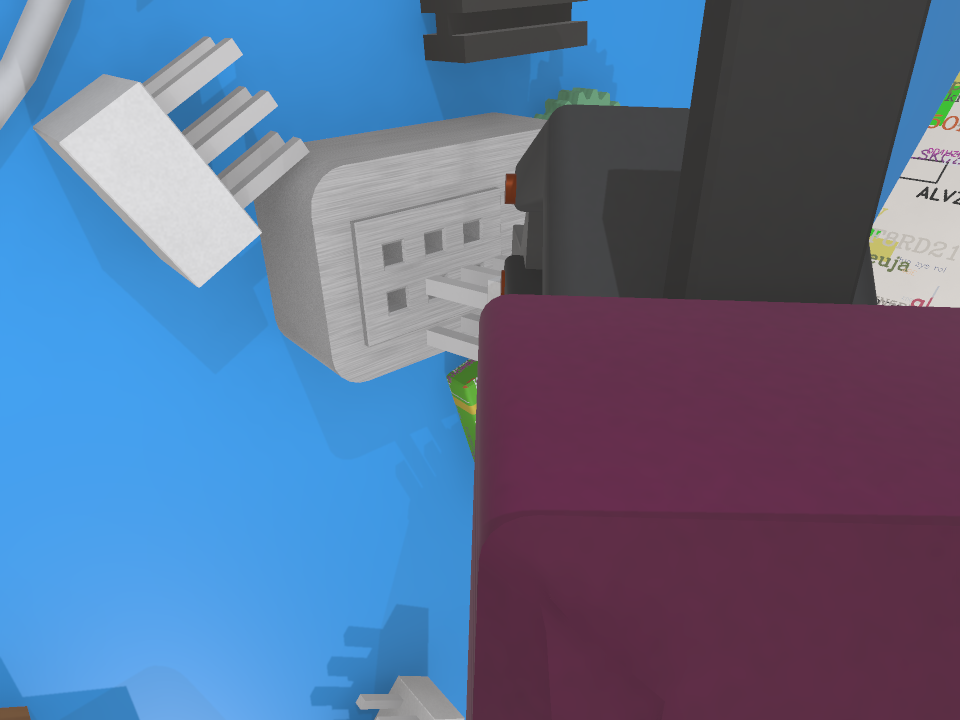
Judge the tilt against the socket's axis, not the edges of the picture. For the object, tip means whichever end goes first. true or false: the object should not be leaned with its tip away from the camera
false
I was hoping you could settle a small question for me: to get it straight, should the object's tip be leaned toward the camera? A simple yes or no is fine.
No
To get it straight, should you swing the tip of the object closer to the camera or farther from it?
farther
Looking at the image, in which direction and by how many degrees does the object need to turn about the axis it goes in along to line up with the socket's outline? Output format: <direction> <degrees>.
counterclockwise 5.3
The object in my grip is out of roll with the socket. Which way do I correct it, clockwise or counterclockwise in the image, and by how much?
Counterclockwise, by 5.3°.
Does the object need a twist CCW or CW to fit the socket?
It needs a 5.3° twist CCW.
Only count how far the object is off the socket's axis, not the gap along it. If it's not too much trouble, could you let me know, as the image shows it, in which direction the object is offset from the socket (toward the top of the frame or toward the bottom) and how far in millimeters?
Toward the bottom of the frame, 4 mm
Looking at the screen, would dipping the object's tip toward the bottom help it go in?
No
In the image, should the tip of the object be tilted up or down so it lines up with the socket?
up
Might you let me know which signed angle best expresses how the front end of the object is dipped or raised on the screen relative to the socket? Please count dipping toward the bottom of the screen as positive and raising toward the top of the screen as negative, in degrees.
+7.6°
